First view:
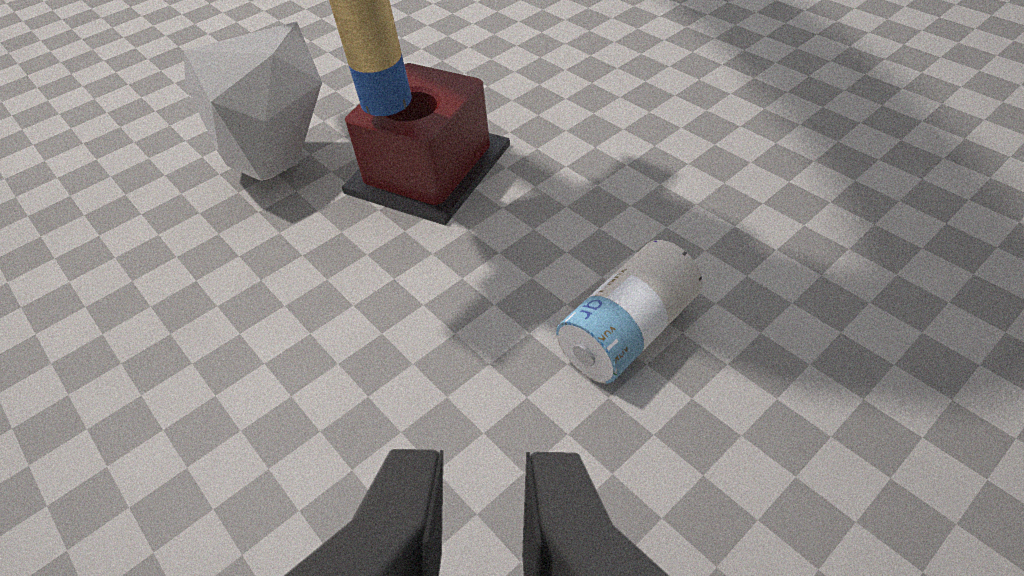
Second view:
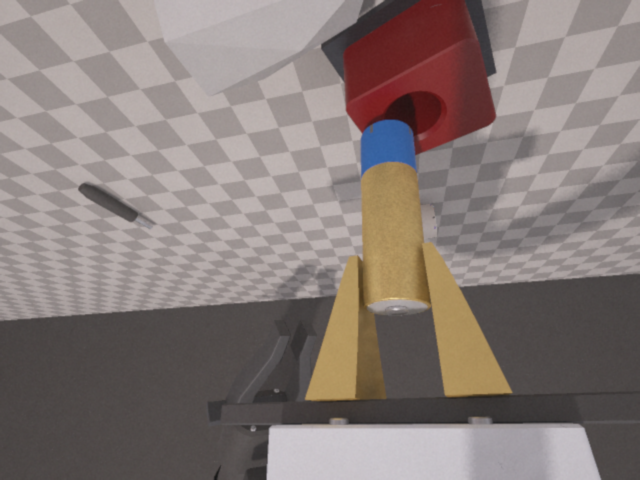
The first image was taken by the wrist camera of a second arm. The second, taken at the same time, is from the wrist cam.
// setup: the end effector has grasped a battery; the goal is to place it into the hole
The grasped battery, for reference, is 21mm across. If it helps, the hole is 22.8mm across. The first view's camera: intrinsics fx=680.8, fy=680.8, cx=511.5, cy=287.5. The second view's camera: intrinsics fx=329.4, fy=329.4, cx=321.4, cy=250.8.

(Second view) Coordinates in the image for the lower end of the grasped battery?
(386, 139)
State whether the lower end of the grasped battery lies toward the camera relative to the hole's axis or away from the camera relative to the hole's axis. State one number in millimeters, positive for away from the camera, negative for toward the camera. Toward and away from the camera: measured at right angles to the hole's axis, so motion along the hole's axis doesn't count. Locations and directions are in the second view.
0.3
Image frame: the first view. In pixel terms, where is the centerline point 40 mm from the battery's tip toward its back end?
(361, 8)
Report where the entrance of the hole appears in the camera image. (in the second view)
(412, 118)
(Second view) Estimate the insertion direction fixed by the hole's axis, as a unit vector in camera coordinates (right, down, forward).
[0.00, -0.90, 0.44]
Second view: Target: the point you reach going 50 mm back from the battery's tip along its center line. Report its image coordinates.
(393, 251)
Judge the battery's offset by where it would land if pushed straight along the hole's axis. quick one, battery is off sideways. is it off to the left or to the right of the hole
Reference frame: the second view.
to the left
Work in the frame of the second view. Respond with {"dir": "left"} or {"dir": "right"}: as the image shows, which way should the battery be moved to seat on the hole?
{"dir": "right"}
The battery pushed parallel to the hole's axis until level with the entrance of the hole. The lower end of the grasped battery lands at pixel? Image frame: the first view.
(389, 115)
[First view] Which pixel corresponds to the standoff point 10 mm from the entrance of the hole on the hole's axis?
(405, 82)
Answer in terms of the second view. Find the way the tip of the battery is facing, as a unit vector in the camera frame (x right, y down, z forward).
[0.03, -0.91, 0.41]
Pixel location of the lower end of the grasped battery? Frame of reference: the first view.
(386, 100)
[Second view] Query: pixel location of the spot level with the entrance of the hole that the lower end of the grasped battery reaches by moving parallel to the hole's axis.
(384, 126)
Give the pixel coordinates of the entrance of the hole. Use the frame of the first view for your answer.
(409, 103)
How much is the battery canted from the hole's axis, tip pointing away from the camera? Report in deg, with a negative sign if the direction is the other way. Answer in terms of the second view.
-1
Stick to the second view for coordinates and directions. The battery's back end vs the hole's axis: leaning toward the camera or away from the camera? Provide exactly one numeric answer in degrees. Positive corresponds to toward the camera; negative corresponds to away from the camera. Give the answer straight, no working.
-1
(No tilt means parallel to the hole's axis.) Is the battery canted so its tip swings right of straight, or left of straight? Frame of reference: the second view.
Right
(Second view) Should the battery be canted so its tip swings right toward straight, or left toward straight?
Left
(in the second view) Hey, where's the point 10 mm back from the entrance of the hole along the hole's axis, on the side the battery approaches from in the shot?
(416, 137)
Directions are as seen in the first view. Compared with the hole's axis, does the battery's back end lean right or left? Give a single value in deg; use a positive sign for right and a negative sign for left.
-1
